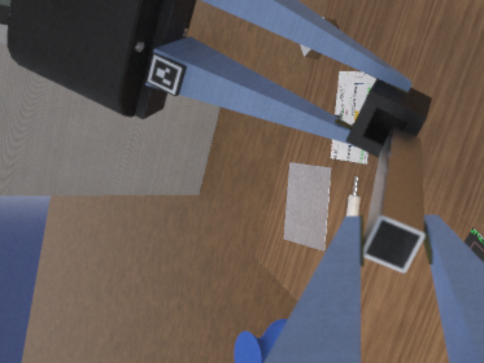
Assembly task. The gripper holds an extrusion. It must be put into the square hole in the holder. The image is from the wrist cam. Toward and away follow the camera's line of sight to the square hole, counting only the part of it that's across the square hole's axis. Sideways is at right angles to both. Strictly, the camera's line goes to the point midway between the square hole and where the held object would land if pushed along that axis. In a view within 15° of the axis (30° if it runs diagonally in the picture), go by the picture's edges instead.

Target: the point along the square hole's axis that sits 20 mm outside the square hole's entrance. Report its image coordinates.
[378, 145]

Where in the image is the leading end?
[400, 147]

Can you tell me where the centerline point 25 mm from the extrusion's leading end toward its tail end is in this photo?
[399, 165]

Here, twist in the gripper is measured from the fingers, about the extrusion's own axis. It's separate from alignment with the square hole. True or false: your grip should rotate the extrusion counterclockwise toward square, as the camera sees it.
True

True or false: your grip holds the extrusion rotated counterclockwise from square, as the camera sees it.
False

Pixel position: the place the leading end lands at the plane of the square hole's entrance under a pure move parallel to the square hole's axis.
[403, 137]

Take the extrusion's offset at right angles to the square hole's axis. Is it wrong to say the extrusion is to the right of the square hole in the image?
No

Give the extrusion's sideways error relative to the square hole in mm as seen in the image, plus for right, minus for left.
+9.6 mm

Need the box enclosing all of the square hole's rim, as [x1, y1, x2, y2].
[363, 108, 407, 151]

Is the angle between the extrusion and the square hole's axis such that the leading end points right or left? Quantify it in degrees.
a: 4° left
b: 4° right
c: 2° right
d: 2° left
a

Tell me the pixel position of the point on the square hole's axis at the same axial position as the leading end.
[381, 139]

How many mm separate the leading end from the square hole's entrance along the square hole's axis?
12.2 mm

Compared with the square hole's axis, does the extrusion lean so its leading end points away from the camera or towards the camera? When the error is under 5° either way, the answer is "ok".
Away

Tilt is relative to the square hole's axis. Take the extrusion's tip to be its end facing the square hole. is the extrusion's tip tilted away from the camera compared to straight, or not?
yes

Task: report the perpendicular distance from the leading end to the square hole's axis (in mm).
9.6
